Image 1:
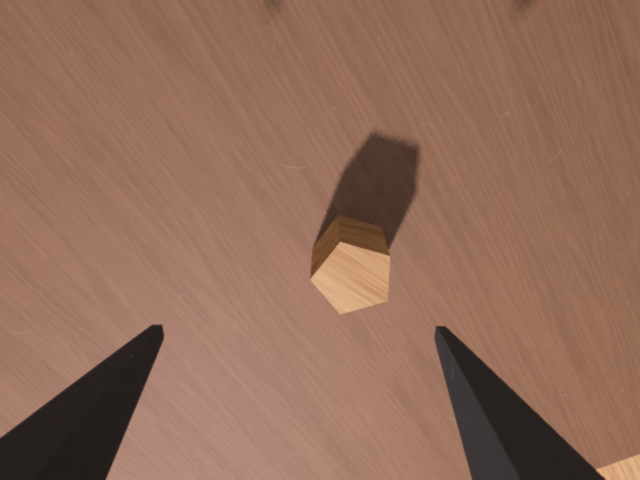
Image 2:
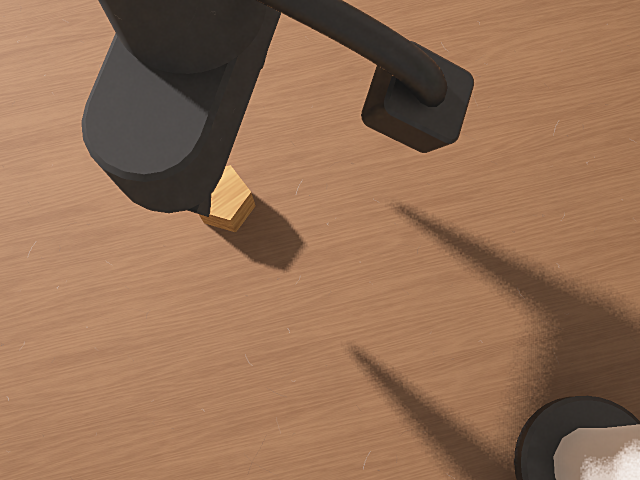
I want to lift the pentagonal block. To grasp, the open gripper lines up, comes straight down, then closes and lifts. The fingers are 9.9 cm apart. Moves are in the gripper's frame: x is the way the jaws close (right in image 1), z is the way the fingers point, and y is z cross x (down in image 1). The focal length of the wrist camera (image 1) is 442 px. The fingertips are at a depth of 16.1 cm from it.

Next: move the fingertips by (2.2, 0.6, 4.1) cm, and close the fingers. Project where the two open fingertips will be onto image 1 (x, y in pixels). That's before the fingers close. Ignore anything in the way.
(244, 286) and (463, 287)

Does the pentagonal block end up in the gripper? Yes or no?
No

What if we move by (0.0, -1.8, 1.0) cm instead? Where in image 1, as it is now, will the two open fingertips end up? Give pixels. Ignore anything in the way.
(165, 273) and (434, 274)

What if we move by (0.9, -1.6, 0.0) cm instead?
(183, 292) and (466, 293)

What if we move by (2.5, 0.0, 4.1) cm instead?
(248, 275) and (469, 276)

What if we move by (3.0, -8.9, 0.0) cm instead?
(223, 69) and (577, 68)
